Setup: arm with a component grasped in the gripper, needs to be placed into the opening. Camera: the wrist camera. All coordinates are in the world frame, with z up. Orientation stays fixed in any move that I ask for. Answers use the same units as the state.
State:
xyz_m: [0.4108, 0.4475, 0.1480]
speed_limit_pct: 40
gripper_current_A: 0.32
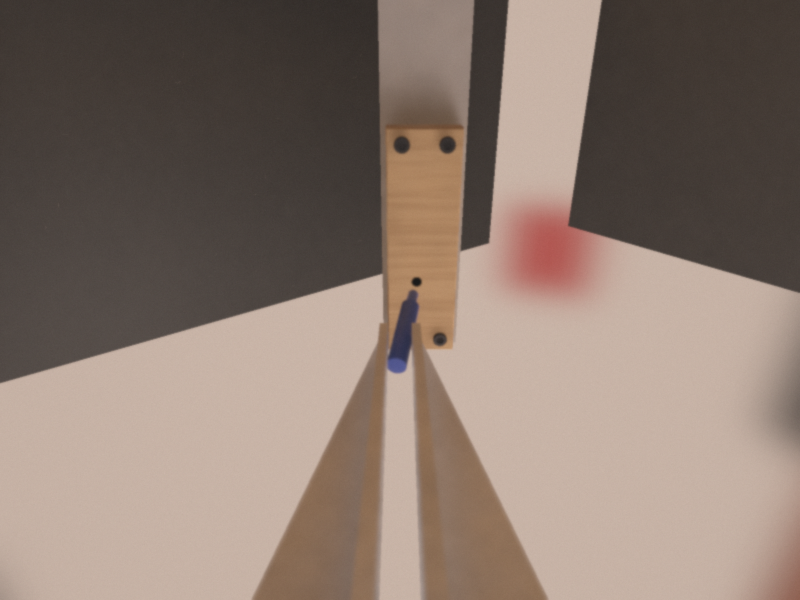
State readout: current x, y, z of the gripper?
[0.4108, 0.4475, 0.1480]
